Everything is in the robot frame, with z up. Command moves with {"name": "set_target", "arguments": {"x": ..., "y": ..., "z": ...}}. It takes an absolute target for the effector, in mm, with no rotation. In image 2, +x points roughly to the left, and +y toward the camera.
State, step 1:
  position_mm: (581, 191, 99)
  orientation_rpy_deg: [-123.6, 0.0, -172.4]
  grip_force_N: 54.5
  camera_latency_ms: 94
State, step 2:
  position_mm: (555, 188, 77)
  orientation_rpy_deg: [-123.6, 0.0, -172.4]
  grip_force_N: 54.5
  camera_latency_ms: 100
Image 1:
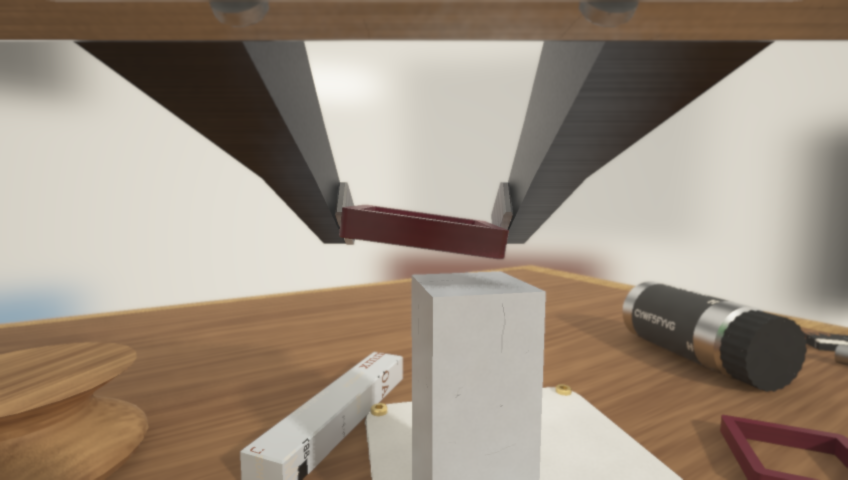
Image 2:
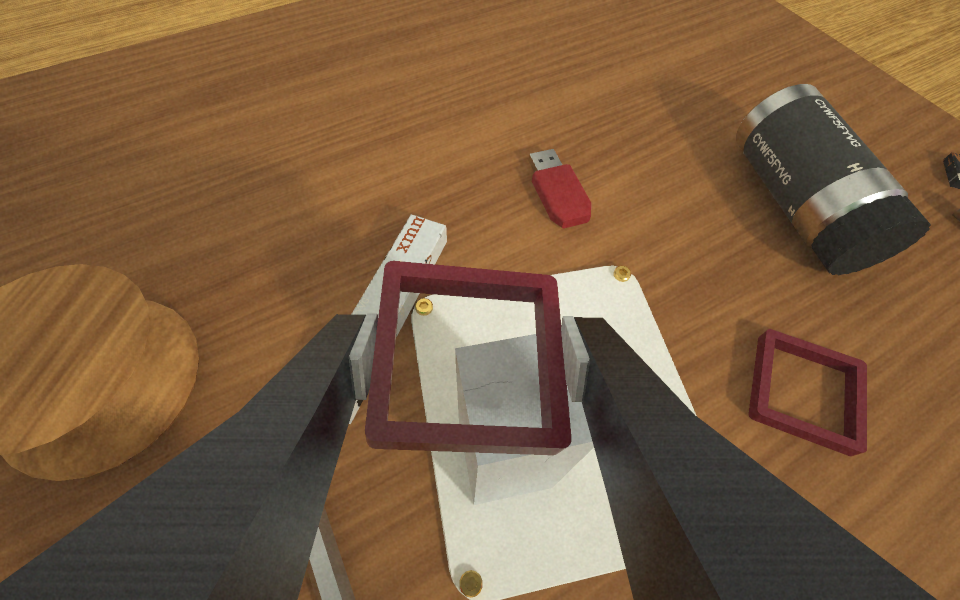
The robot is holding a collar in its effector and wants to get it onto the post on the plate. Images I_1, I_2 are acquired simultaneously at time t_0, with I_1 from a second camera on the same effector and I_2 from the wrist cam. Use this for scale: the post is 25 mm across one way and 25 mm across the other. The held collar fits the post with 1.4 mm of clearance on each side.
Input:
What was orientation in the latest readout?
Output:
[-123.6, 0.0, -172.4]

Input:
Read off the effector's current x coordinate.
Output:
555 mm

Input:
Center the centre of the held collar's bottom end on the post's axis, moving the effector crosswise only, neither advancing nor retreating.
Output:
{"name": "set_target", "arguments": {"x": 543, "y": 189, "z": 77}}

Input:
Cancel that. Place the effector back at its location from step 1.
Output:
{"name": "set_target", "arguments": {"x": 581, "y": 191, "z": 99}}
